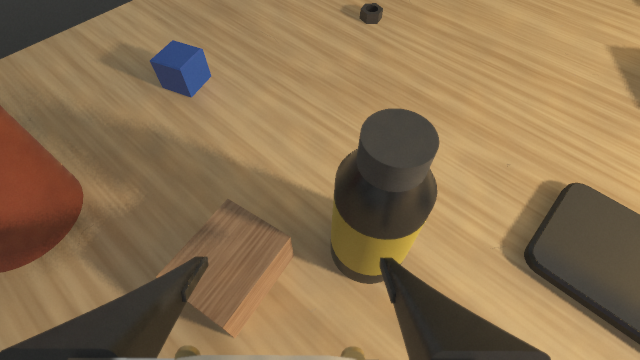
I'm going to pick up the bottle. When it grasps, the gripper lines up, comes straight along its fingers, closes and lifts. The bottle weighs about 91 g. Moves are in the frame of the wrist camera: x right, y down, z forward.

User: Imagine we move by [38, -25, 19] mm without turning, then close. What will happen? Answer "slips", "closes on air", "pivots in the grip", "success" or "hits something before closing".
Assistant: success

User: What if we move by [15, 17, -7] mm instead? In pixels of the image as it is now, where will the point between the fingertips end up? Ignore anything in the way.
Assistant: [332, 311]

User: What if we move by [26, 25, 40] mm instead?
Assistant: [352, 291]

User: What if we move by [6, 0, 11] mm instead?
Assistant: [309, 254]

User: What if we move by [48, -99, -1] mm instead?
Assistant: [417, 8]

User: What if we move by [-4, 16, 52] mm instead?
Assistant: [294, 268]

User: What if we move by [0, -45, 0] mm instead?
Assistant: [293, 146]

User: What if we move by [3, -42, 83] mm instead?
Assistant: [308, 163]
